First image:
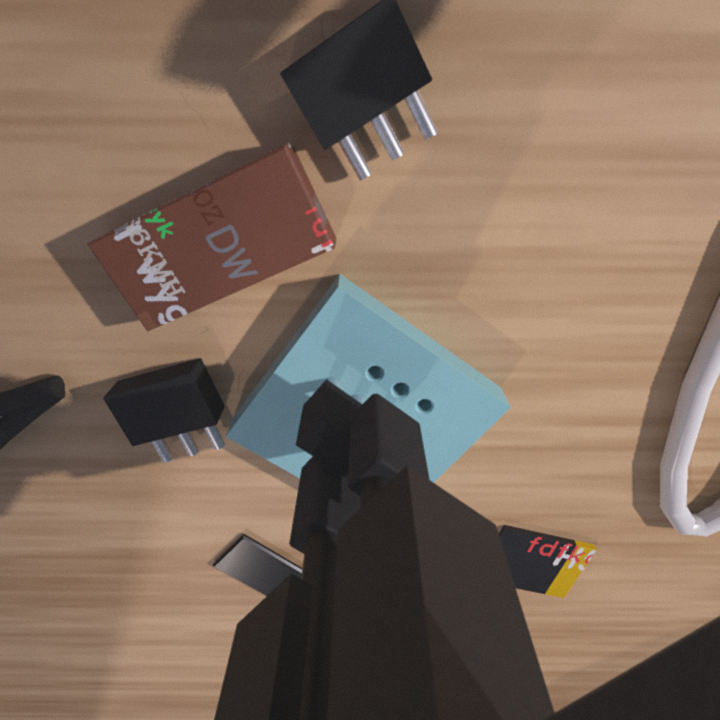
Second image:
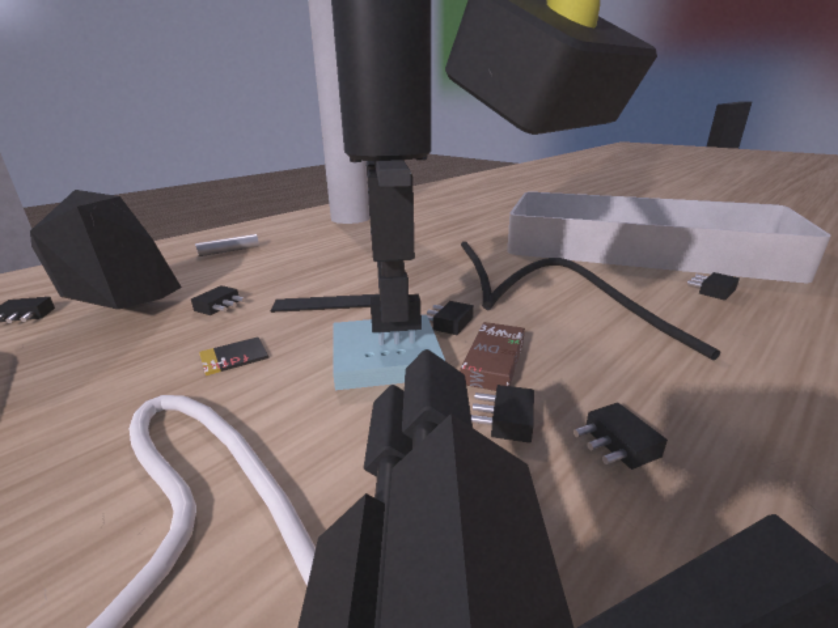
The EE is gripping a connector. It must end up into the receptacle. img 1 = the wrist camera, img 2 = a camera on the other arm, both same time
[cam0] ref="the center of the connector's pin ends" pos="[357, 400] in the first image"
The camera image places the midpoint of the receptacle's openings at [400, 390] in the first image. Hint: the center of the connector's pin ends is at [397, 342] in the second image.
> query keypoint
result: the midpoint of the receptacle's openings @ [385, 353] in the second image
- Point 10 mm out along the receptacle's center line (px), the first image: [402, 411]
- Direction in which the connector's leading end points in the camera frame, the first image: [0.00, -0.45, 0.89]
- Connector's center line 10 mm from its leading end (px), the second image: [396, 326]
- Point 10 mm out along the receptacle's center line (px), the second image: [384, 335]
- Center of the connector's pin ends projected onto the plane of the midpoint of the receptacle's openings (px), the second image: [397, 343]
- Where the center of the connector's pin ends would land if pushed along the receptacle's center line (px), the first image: [357, 399]
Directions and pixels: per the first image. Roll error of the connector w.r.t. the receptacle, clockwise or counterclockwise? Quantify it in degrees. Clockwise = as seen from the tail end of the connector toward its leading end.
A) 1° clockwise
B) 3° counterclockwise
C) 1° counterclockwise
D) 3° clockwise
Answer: D
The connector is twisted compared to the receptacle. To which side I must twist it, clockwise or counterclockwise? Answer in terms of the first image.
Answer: Counterclockwise
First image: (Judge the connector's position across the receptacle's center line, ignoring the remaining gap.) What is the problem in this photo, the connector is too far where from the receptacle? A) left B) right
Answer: A
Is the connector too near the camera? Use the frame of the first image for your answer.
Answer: No
